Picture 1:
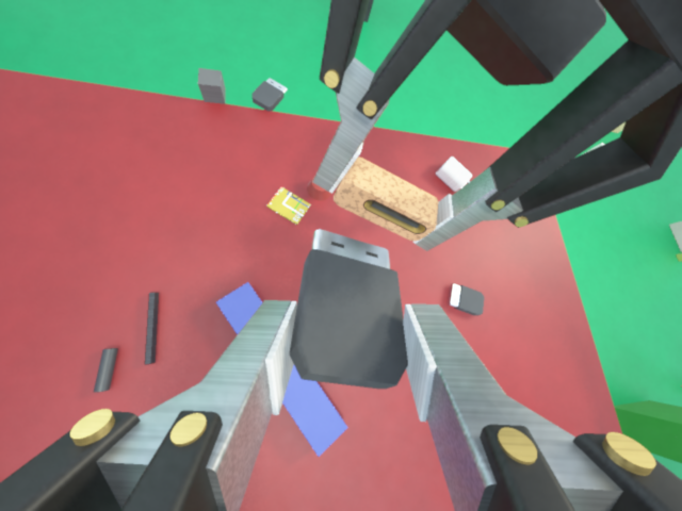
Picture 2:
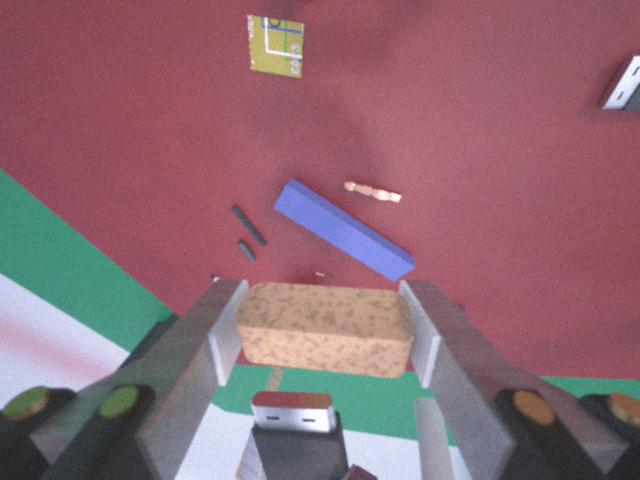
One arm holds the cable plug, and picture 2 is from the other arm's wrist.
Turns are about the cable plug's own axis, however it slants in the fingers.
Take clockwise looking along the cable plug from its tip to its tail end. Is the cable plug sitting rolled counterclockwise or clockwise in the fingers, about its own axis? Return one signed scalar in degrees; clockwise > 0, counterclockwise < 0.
-22.8
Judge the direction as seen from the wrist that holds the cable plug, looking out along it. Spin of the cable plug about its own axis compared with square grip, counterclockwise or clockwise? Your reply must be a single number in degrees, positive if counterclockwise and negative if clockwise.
-22.8
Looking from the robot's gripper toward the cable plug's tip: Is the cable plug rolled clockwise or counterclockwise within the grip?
Clockwise
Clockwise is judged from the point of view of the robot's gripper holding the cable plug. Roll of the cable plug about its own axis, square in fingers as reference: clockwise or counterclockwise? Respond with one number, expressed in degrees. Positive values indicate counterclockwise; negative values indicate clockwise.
-22.8
